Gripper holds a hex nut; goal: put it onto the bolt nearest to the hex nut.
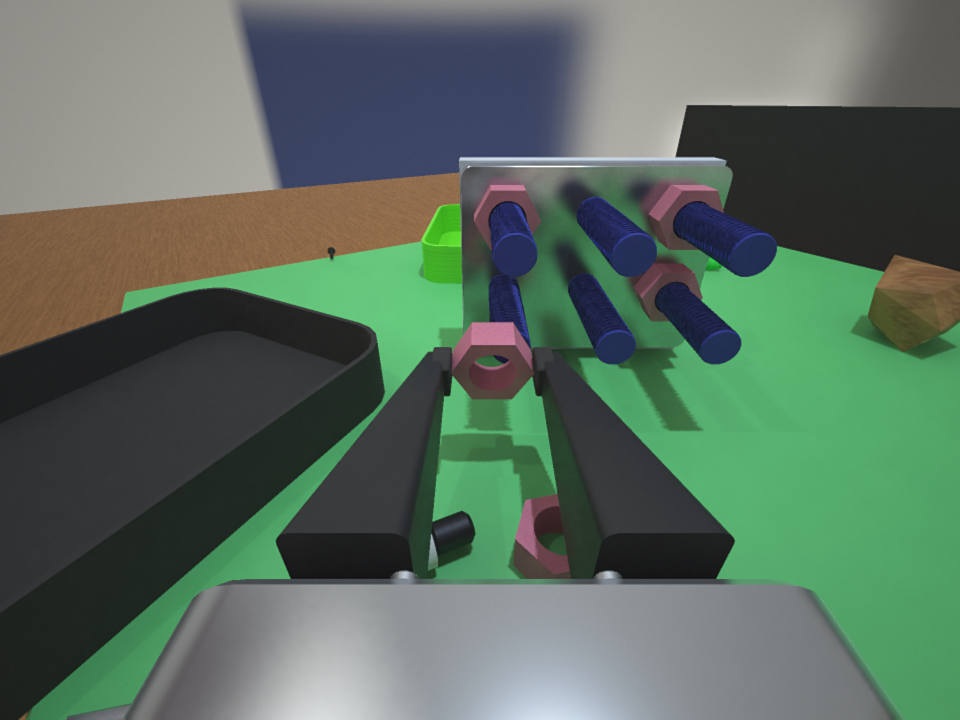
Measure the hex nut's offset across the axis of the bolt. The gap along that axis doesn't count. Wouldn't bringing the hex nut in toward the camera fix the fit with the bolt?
No
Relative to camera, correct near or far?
Far
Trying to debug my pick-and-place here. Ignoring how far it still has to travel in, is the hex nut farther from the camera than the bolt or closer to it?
Closer
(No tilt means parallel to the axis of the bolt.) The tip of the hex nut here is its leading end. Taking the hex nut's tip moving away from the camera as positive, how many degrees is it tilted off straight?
-7°
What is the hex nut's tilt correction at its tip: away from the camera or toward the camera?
The tip needs 7° away from the camera.
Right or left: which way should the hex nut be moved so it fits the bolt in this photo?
right
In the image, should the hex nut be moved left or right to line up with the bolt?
Right
